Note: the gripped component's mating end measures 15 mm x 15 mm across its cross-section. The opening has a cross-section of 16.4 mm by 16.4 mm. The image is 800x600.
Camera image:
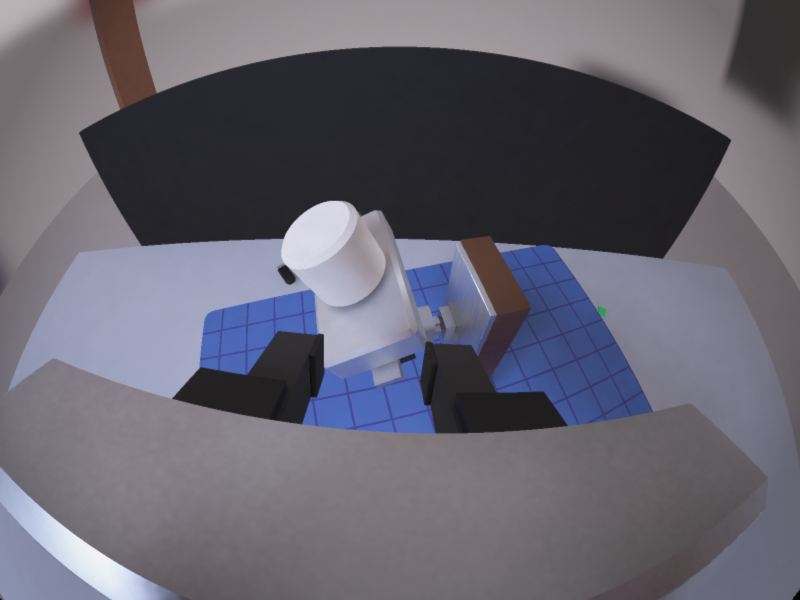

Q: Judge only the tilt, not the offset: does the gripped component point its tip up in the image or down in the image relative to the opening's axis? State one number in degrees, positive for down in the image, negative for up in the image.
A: 0
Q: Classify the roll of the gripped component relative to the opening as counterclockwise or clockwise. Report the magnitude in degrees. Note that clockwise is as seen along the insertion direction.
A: 0°
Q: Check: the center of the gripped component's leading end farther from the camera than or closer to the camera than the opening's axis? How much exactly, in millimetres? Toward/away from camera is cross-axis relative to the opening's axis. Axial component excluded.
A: Hard to tell from this view: probably between 9.0 mm closer and 6.0 mm farther. I'd look again from closer, or from another side.
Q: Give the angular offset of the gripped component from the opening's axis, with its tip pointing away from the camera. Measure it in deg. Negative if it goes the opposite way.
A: 0
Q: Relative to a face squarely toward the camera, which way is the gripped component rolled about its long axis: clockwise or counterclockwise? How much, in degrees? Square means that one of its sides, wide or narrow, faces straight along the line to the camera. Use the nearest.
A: 30° counterclockwise
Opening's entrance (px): [441, 324]
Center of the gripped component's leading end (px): [438, 324]
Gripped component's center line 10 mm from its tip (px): [427, 327]
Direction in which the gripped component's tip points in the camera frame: [0.98, -0.18, 0.13]
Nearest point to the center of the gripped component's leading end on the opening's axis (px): [438, 324]
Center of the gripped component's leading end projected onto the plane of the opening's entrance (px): [441, 324]
